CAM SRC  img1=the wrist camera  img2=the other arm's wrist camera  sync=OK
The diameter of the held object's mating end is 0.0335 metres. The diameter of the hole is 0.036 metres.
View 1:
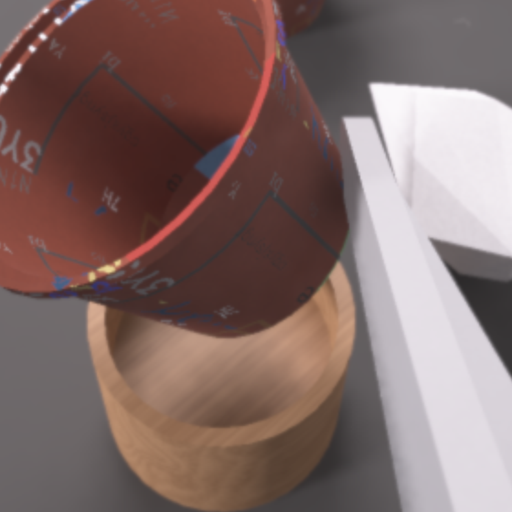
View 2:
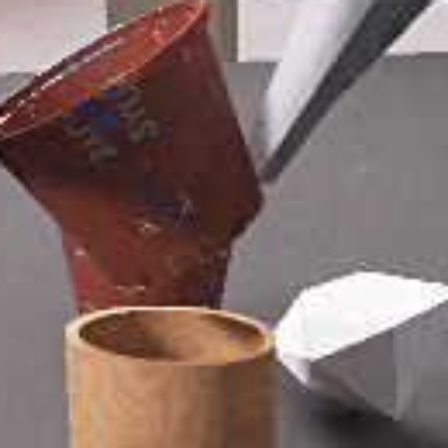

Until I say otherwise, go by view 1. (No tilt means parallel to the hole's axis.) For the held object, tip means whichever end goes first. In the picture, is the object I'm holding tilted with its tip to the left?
No
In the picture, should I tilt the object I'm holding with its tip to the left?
Yes
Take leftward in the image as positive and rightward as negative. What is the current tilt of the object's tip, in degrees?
-31°
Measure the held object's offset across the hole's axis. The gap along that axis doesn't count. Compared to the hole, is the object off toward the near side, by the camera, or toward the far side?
Toward the far side, 4.9 mm.
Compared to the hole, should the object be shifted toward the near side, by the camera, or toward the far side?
Toward the near side, 4.9 mm.
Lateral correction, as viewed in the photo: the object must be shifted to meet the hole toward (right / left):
Left
